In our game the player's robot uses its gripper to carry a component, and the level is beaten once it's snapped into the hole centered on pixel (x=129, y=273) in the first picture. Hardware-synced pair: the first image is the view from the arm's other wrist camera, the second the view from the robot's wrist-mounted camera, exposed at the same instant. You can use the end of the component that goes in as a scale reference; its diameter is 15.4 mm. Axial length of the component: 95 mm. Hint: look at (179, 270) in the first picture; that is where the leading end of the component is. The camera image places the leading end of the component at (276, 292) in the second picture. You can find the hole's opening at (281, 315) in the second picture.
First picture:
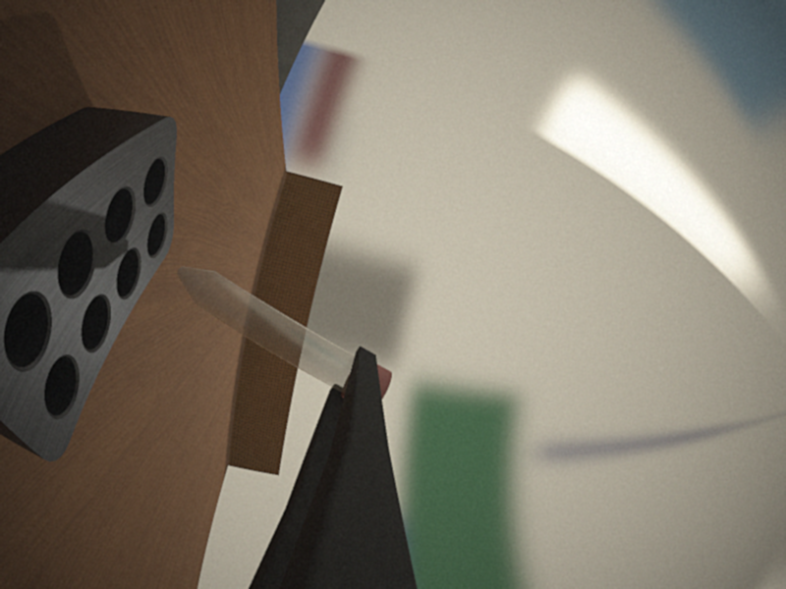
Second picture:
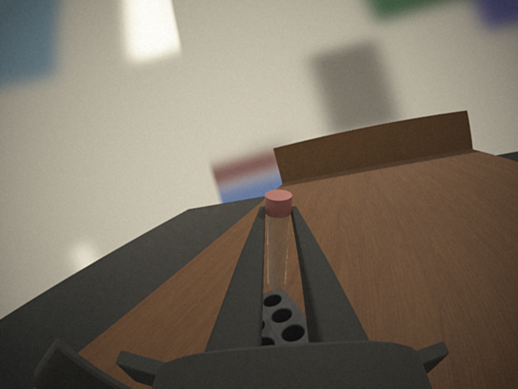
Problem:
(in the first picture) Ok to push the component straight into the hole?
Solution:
No. Swing the component's back end 18° toward the top of the picture and 4° to the far side, pivoting on its tip. Move the component 6.3 mm toward the bottom of the picture and 11.5 mm to the near side. Then guide it straight in.
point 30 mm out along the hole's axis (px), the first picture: (196, 291)
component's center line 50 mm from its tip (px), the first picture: (281, 335)
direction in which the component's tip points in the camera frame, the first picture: [-0.84, -0.51, -0.17]
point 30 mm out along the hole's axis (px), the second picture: (273, 289)
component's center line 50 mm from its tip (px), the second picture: (277, 248)
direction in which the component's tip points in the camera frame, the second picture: [0.02, 0.92, 0.40]
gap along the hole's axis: 17.2 mm
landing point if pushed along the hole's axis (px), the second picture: (280, 305)
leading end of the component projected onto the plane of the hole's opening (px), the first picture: (144, 261)
